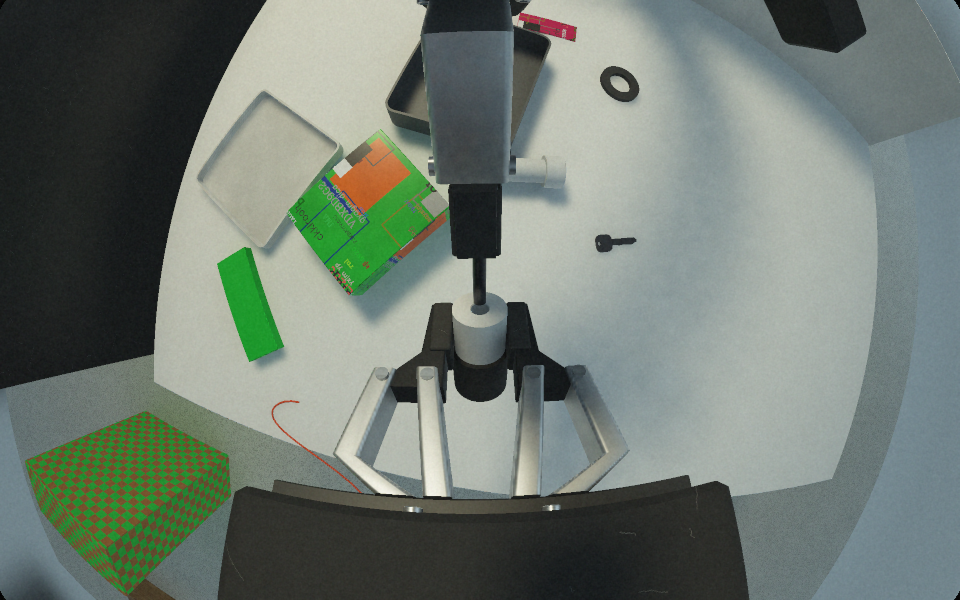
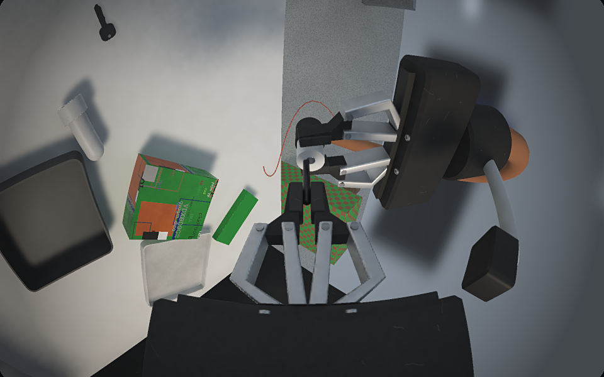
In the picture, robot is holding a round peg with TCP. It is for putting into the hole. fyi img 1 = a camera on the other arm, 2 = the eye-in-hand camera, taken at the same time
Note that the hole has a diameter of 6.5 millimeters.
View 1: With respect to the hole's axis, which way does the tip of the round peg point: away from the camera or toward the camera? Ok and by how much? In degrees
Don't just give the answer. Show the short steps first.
If it were straight, the round peg would be seen about 51° from end-on
It's seen about 51° from end-on
Its rear end leans 51 - 51 = 0°
Answer: 0 degrees
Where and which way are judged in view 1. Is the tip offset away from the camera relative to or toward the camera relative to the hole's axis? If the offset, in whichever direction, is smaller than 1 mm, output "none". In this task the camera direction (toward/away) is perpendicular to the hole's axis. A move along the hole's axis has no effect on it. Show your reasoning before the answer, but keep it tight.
View 1: tip at (479, 302), hole at (479, 308)
View 2: tip at (306, 161), hole at (310, 161)
Let g be the gap along the axis, d the offset away from view 1's camera, and s the offset to the right in view 1
s ≈ 0.0 mm
In view 1 it looks 2.1 mm out along the axis: 0.76 g + 0.65 d = 2.1
In view 2 it looks -3.1 mm across the axis (right is positive): -1.0 d + 0.01 s = -3.1
Solving: g = 0.1 mm, d = 3.1 mm
Answer: away
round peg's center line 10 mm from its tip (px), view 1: (479, 280)
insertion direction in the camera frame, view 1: [0.01, 0.78, 0.63]
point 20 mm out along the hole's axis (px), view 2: (311, 181)
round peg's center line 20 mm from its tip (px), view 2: (306, 181)
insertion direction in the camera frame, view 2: [0.00, -0.75, 0.66]
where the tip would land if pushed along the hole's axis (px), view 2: (306, 161)
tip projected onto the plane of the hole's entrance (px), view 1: (479, 303)
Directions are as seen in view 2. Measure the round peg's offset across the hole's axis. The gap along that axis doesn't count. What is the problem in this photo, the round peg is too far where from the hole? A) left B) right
A
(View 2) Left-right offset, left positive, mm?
3.1 mm
